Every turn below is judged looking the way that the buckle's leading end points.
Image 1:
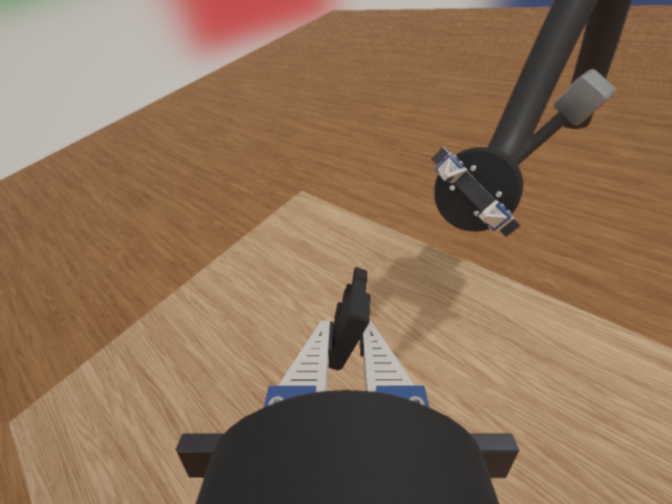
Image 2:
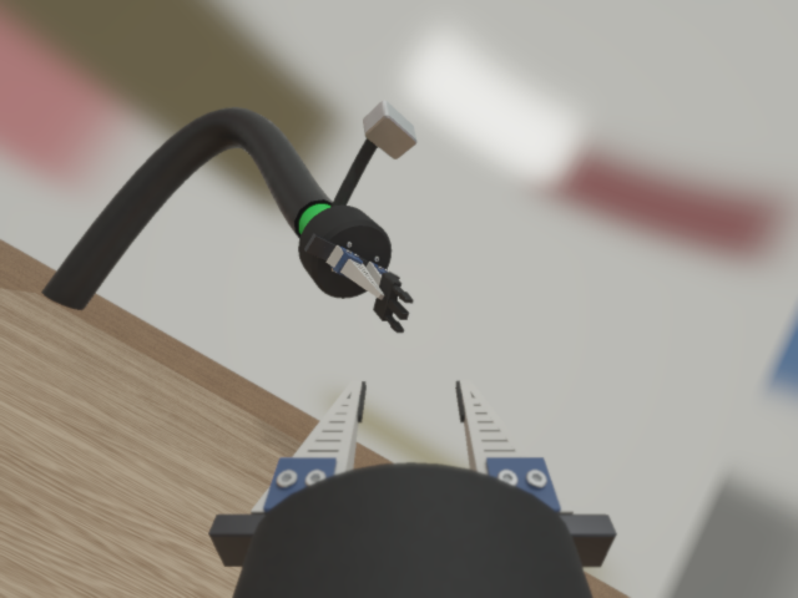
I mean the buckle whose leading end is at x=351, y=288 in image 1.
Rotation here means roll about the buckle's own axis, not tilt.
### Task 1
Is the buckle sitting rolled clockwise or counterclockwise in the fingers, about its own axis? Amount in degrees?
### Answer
21° clockwise

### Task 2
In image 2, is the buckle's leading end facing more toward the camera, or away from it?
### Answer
toward

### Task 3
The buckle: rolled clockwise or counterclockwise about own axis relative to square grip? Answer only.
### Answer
clockwise
